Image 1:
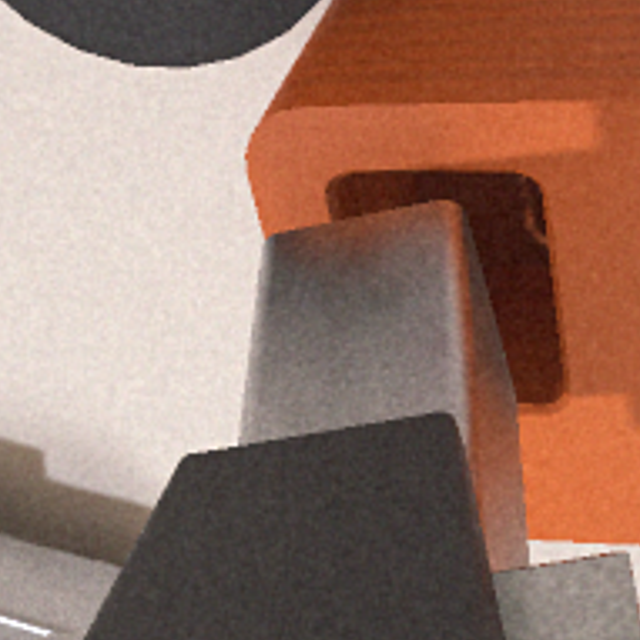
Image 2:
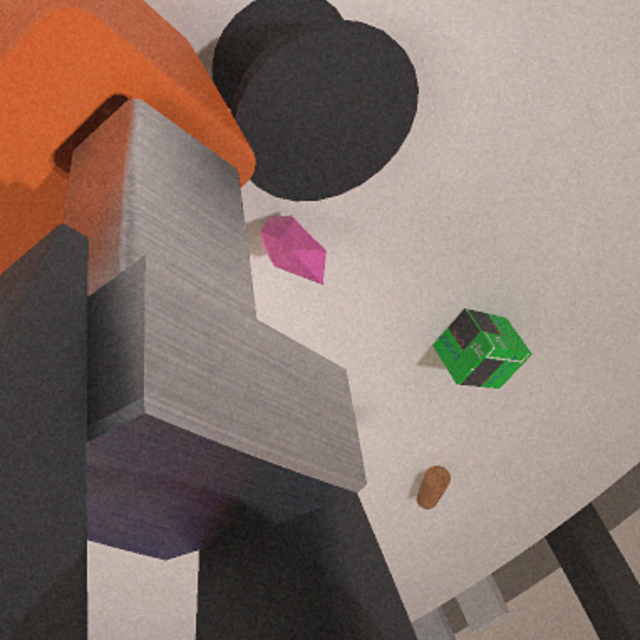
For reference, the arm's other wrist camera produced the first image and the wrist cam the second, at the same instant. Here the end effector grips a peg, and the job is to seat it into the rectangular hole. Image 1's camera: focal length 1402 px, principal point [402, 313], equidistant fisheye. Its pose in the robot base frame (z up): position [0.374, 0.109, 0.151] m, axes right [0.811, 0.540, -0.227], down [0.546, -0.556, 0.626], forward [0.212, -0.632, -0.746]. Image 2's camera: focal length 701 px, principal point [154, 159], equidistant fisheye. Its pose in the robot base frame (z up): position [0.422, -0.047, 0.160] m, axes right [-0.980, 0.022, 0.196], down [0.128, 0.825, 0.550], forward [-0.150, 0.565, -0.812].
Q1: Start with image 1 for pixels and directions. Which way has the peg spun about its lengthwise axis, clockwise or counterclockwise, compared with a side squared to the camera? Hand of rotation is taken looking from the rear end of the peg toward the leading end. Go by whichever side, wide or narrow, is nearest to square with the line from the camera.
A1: Counterclockwise
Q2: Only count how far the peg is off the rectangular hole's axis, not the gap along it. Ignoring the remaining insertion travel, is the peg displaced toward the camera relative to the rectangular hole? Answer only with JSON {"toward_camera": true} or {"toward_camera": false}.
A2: {"toward_camera": false}
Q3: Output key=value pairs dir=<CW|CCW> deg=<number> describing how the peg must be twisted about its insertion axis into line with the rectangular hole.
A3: dir=CW deg=4
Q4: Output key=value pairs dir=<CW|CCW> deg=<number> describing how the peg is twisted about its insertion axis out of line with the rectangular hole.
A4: dir=CCW deg=4
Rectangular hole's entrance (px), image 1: [453, 299]
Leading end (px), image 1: [395, 329]
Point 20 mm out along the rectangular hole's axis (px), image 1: [404, 447]
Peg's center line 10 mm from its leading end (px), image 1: [394, 405]
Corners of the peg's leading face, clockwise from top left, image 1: [255, 237], [461, 196], [520, 412], [338, 444]
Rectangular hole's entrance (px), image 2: [134, 166]
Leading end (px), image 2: [156, 164]
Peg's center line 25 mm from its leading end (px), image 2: [156, 269]
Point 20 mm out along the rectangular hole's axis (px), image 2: [155, 232]
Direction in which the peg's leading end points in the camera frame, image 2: [0.00, -0.65, 0.76]
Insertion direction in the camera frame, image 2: [-0.20, -0.55, 0.81]
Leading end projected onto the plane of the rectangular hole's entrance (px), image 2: [151, 150]
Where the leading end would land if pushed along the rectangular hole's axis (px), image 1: [406, 298]
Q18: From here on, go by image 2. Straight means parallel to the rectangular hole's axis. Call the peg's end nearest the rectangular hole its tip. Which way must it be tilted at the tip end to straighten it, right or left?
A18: left
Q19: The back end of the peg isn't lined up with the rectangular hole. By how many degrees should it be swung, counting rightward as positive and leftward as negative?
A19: +13°
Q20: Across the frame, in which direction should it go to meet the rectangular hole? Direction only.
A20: left
